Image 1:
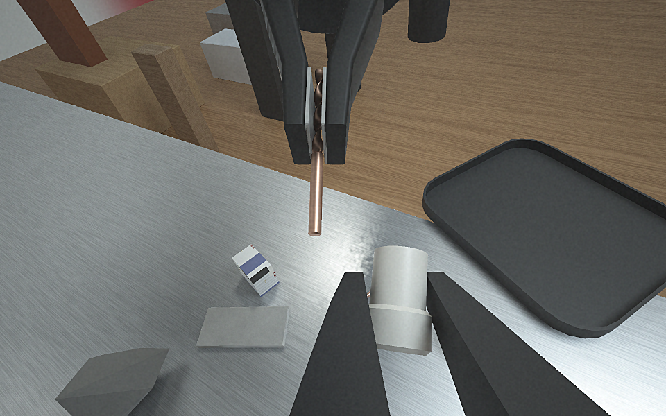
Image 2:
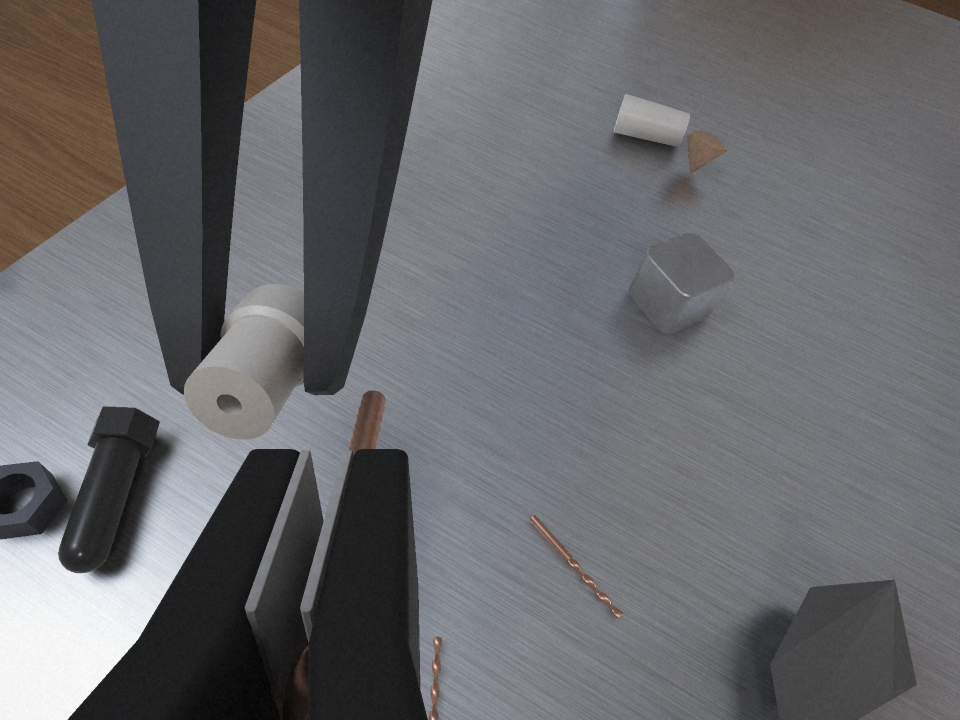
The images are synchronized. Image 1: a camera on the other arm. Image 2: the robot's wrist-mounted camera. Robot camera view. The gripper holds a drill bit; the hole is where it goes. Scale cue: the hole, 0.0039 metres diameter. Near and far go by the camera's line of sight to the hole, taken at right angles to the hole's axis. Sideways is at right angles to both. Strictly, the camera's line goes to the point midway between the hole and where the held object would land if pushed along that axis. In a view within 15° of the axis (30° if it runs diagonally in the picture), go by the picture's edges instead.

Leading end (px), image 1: (314, 235)
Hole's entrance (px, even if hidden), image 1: (400, 253)
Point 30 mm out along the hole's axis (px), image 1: (406, 155)
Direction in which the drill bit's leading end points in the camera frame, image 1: [-0.01, 0.94, -0.33]
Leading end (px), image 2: (374, 398)
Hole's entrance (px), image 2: (229, 404)
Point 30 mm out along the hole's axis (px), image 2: (110, 569)
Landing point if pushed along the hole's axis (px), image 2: (375, 395)
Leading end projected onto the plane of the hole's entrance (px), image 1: (314, 238)
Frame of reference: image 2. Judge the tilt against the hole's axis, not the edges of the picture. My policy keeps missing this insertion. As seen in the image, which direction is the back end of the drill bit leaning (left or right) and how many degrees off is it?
Right, 5 degrees
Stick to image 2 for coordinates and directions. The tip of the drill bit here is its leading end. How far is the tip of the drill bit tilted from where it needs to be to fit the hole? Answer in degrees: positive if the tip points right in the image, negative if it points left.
-5°
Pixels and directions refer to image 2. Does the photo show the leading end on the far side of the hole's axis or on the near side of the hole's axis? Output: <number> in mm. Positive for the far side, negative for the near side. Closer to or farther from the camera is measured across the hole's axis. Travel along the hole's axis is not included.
-15
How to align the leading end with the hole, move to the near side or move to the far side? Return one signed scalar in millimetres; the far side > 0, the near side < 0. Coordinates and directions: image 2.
15
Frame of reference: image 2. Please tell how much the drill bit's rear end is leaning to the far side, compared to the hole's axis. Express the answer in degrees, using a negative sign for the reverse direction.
-5
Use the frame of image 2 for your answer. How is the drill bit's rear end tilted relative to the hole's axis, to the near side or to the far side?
Near side
